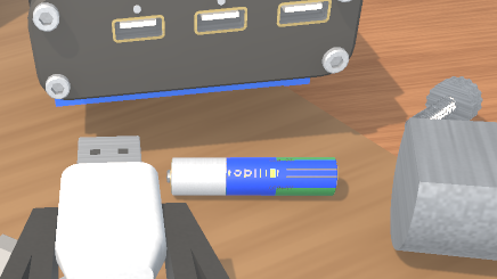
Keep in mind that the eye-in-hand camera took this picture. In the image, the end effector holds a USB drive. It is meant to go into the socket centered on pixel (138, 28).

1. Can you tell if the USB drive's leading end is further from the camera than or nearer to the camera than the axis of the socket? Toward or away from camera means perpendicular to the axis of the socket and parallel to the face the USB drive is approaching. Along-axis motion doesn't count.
further
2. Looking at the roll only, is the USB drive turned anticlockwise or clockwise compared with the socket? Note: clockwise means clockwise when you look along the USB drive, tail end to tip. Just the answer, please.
clockwise
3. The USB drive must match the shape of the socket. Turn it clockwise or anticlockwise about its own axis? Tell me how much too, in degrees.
anticlockwise, 4°
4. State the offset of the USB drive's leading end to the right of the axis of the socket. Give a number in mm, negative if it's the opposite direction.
-8.8
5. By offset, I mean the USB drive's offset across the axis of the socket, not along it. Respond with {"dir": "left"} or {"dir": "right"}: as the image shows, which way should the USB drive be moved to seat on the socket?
{"dir": "right"}
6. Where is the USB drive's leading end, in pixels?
(109,145)
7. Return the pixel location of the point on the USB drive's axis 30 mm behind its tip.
(110,244)
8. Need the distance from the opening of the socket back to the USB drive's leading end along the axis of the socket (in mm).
55.2 mm
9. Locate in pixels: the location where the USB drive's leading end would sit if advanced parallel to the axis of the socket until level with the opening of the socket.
(105,35)
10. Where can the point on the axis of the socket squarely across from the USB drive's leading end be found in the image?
(153,138)
